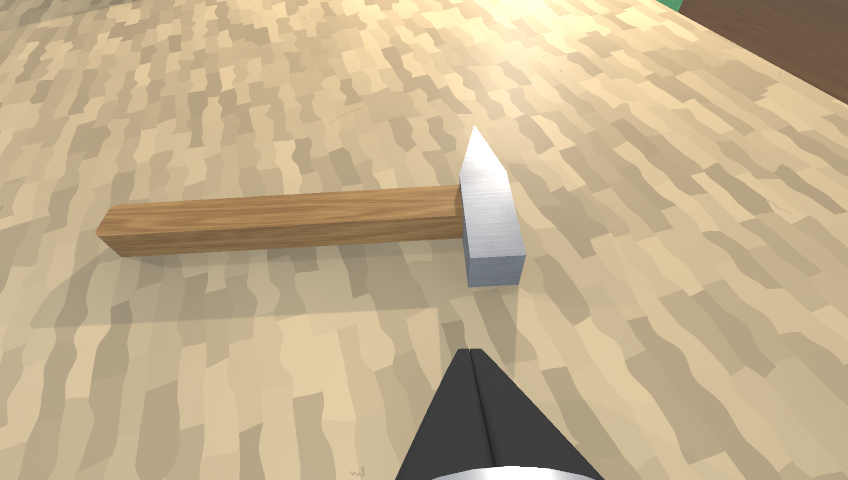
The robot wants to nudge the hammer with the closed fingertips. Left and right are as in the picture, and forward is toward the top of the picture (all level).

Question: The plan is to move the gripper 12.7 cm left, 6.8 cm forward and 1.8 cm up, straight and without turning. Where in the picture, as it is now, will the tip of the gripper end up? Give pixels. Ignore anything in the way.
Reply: (181, 208)

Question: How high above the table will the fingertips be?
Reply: 3.4 cm

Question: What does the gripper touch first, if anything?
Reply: Nothing

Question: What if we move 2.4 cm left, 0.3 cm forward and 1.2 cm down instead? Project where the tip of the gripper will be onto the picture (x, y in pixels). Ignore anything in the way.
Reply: (407, 367)

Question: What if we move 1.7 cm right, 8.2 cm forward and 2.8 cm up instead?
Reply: (497, 159)

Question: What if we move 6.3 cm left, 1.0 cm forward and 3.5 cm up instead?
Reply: (279, 299)
